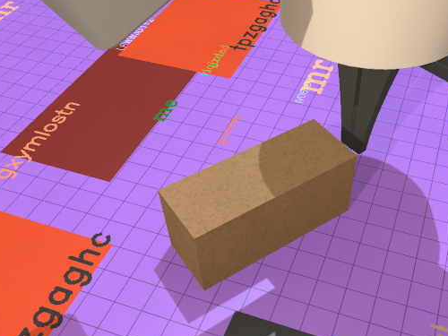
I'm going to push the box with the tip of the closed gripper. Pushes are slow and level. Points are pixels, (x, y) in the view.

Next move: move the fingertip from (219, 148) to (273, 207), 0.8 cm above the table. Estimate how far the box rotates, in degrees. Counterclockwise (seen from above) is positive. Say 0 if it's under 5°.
-26
